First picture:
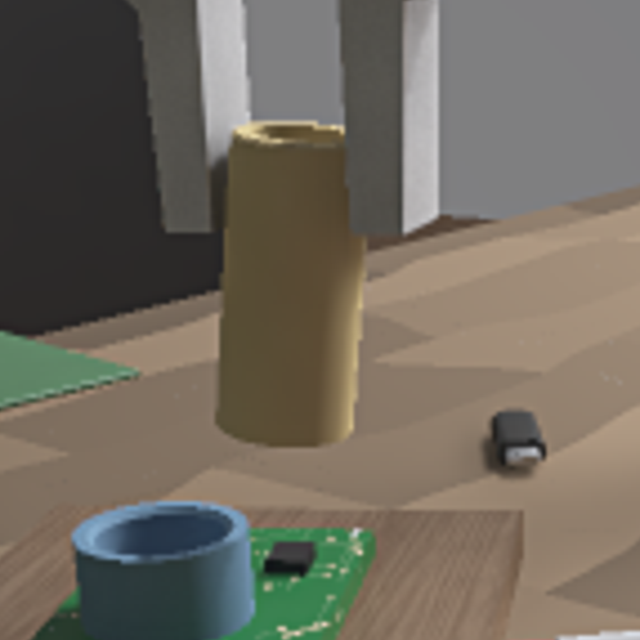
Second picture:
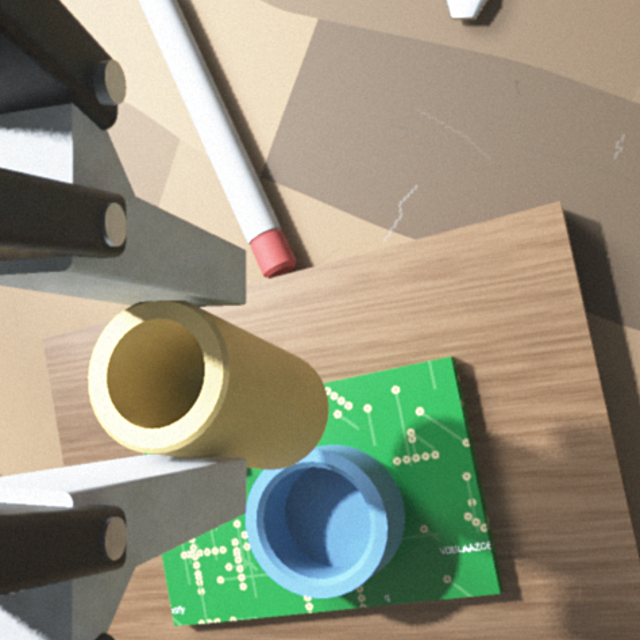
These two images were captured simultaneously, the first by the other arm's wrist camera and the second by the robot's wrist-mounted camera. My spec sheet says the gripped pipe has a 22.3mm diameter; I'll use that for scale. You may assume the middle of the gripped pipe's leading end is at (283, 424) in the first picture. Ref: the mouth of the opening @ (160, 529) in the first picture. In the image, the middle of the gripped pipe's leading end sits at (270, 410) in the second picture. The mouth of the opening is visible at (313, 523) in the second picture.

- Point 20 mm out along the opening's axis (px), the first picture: (150, 417)
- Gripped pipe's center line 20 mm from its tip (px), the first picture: (291, 305)
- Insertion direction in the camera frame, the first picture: [0.06, 0.98, 0.19]
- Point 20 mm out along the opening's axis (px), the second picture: (280, 538)
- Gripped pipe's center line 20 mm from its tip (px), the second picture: (229, 397)
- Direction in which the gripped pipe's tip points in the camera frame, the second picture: [0.43, 0.13, 0.89]
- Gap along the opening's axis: 19.8 mm
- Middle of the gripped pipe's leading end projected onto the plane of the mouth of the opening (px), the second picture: (304, 407)
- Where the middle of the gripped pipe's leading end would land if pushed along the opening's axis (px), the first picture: (291, 538)
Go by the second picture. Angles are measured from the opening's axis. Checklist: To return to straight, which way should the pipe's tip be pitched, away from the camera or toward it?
The tip should be pitched 2.5° toward the camera.
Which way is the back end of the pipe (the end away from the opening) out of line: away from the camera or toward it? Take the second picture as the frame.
Toward it
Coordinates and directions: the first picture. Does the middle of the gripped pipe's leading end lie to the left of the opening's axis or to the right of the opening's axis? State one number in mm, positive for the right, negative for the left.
+21.9
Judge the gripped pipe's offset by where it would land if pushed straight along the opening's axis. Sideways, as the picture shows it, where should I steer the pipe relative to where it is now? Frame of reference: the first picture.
Further left
